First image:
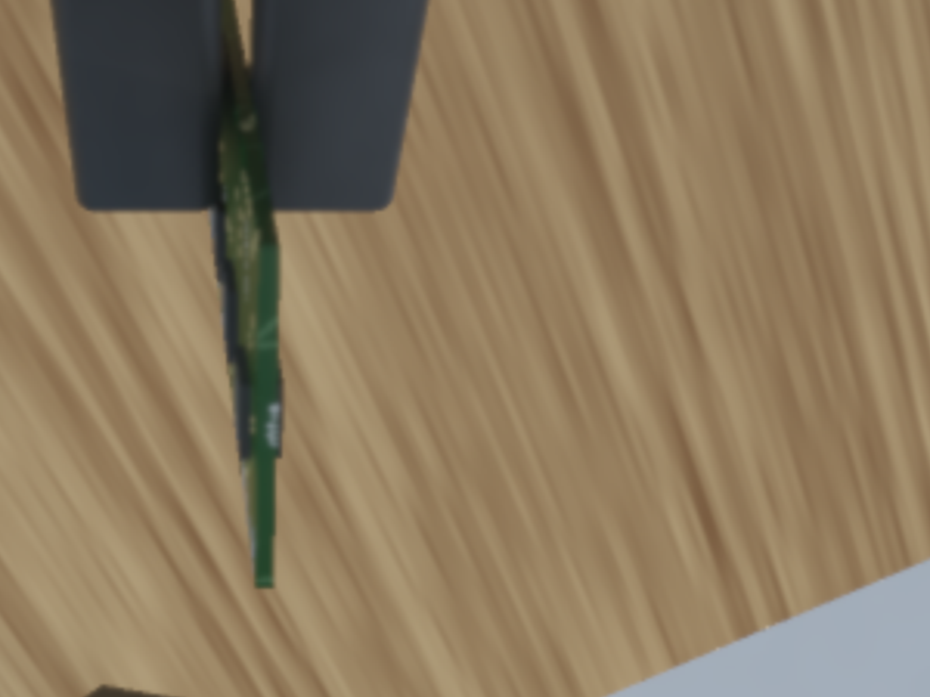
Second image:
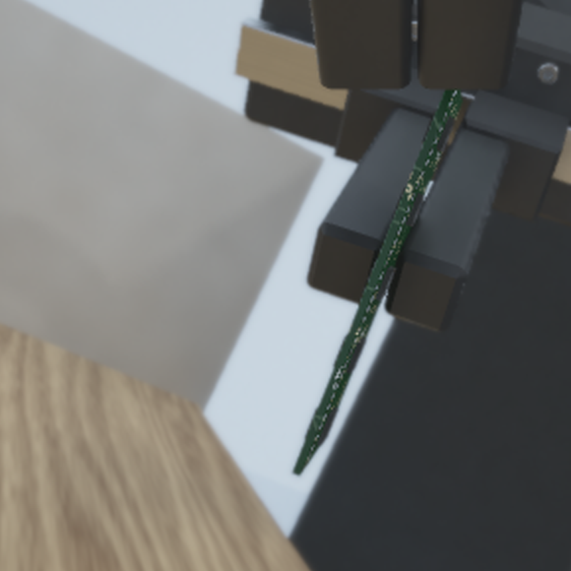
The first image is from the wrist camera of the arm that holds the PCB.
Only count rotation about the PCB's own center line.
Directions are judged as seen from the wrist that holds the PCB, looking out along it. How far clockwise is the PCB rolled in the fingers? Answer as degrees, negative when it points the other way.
-4
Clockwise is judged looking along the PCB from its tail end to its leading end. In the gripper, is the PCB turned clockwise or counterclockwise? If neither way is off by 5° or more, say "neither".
neither
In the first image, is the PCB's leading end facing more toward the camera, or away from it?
away
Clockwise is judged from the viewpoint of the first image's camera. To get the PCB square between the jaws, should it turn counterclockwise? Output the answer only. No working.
no
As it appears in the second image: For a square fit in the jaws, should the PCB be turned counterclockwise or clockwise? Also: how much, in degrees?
counterclockwise, 4°
